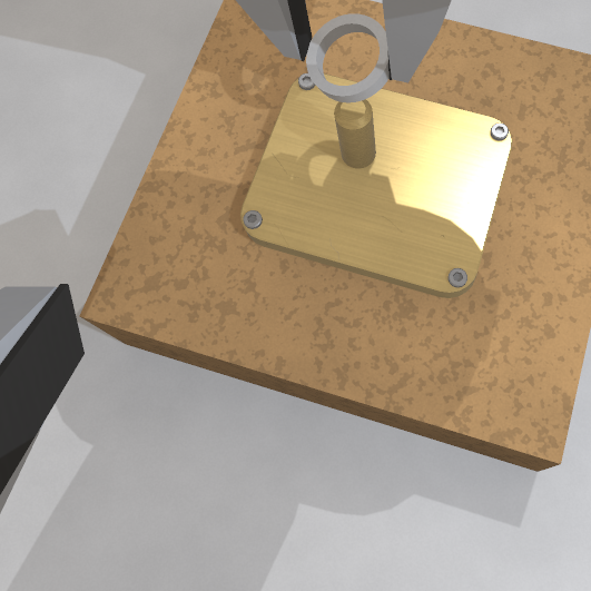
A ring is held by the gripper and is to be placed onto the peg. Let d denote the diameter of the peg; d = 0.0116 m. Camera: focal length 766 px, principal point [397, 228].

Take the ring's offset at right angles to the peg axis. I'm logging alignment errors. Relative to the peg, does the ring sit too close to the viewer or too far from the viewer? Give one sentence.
It sits too far from the viewer.
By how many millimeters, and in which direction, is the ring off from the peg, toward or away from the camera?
9.5 mm away from the camera
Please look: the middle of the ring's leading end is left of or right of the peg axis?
Right
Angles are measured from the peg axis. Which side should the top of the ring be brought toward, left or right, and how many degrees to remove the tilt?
Right, 15°
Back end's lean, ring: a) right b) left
b
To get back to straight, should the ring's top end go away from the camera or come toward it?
Away
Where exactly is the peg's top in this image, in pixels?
[352, 109]
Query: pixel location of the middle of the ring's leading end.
[353, 62]
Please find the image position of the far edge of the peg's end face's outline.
[351, 98]
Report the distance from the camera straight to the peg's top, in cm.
23.1 cm
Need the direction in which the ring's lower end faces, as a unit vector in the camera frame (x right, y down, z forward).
[0.26, 0.21, 0.94]
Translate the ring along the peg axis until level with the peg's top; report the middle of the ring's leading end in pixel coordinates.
[355, 80]
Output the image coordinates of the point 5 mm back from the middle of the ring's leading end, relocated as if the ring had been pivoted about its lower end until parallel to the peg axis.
[352, 52]
